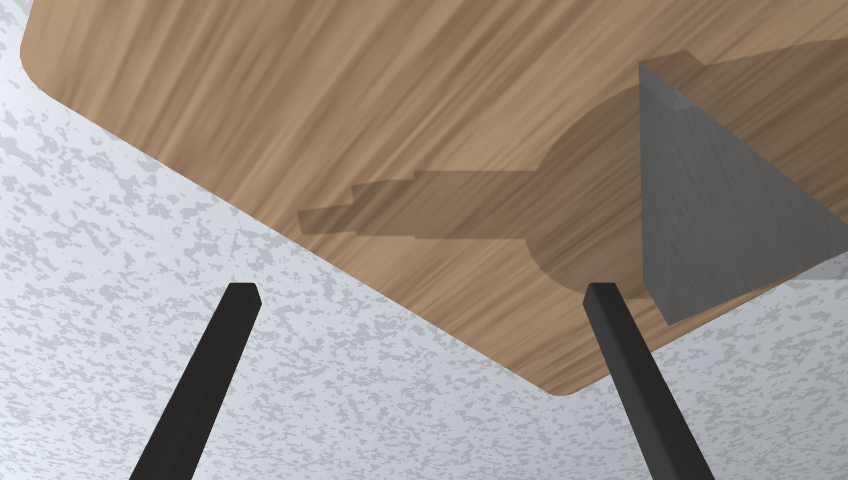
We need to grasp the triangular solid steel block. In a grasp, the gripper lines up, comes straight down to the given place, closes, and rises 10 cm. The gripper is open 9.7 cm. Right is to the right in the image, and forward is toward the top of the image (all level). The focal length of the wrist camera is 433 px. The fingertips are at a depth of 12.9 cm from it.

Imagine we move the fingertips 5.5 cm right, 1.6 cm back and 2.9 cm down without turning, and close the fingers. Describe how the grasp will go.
A finger hits the triangular solid steel block on the way in.

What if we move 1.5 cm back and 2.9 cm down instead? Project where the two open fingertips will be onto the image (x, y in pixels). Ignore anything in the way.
[291, 268] and [552, 268]

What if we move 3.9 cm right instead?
[389, 294] and [714, 294]

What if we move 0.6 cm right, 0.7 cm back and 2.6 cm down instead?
[303, 255] and [575, 255]

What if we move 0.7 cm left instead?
[236, 294] and [563, 294]
